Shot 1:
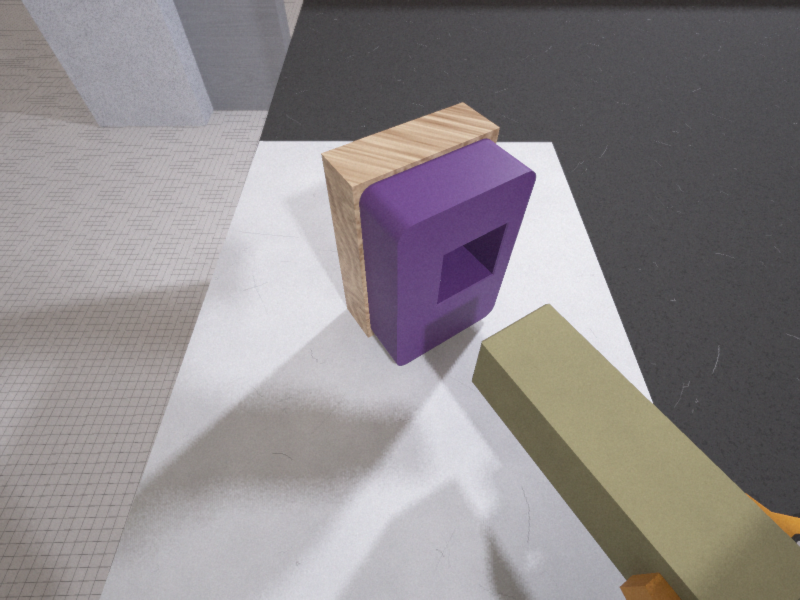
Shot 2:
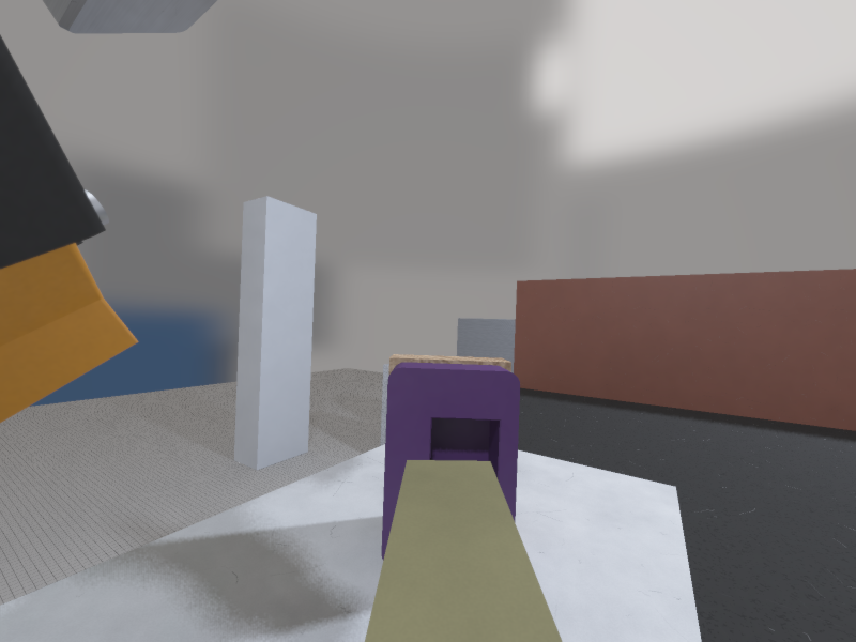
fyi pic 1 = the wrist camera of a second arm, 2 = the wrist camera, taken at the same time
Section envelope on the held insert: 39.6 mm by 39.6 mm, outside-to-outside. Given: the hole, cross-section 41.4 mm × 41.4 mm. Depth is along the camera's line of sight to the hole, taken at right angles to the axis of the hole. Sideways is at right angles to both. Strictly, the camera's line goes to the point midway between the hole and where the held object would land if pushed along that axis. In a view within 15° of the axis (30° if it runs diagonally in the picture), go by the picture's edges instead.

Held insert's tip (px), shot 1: x=506, y=342
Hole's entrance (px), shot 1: x=471, y=266
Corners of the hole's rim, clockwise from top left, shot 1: x=444, y=255, x=508, y=223, x=493, y=274, x=437, y=305
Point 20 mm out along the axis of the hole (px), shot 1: x=496, y=290
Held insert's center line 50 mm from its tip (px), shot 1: x=583, y=428
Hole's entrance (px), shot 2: x=464, y=453
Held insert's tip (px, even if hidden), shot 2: x=448, y=501
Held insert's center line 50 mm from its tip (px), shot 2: x=453, y=575
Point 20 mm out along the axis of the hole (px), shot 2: x=469, y=467
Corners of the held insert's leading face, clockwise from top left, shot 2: x=409, y=461, x=487, y=462, x=487, y=541, x=409, y=539
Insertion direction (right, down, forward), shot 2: [-0.01, 0.00, 1.00]
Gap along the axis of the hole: 44.4 mm
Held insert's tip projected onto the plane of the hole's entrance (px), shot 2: x=443, y=463
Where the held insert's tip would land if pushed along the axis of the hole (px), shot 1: x=451, y=283
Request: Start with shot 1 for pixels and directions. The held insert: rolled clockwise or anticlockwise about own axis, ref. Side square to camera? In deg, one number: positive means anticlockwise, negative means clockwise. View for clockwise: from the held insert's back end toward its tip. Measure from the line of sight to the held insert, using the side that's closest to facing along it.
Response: -28
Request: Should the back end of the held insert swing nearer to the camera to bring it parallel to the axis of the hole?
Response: No
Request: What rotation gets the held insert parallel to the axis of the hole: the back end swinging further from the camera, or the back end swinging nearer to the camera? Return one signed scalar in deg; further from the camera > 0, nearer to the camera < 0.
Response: +2
